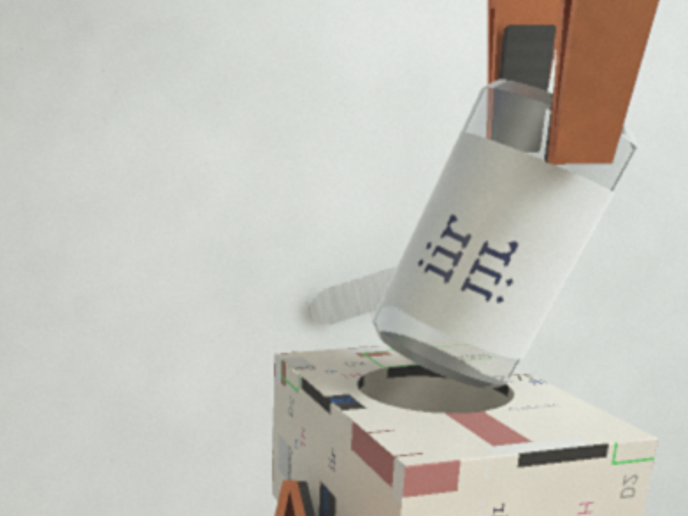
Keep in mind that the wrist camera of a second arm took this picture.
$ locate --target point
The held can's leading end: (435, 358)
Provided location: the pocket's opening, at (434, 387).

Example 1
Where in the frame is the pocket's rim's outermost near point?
(431, 412)
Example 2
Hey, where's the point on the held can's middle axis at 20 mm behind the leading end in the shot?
(484, 262)
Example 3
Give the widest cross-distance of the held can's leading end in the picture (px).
128
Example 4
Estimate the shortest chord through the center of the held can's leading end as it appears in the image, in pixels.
23
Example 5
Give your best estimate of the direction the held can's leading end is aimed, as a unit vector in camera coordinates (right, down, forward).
[-0.36, 0.86, 0.36]
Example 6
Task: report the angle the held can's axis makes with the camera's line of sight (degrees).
80
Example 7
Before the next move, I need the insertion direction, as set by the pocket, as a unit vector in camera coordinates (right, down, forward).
[0.01, 0.93, 0.37]
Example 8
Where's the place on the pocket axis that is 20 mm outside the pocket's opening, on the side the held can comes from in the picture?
(443, 285)
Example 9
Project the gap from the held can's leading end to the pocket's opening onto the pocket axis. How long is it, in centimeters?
0.5 cm
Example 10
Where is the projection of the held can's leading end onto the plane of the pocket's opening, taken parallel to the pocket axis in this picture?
(432, 384)
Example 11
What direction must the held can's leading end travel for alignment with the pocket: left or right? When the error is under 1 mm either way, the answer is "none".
none
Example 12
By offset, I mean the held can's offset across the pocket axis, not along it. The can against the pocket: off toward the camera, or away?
away
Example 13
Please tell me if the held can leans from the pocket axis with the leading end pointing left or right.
Left
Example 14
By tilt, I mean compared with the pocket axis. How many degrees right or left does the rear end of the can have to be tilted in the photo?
21° left.
